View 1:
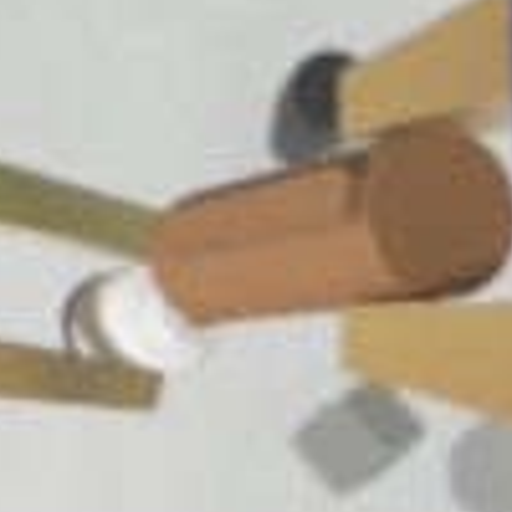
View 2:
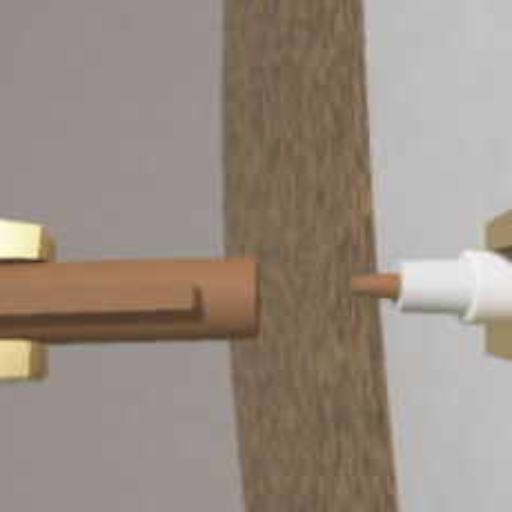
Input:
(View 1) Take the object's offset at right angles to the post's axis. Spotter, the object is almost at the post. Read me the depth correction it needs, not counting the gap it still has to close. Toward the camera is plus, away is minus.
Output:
-5.1 mm
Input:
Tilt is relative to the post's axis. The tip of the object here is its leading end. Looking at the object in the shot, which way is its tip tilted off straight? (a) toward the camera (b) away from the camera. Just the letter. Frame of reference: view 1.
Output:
a
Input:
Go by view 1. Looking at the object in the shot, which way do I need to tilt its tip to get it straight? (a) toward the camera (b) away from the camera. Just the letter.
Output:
b
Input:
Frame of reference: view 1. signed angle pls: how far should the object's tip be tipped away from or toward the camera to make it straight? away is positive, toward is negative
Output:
+7°
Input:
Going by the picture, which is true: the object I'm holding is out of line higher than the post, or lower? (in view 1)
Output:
higher
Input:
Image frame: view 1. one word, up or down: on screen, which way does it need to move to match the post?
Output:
down
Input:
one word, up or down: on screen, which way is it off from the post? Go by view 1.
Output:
up
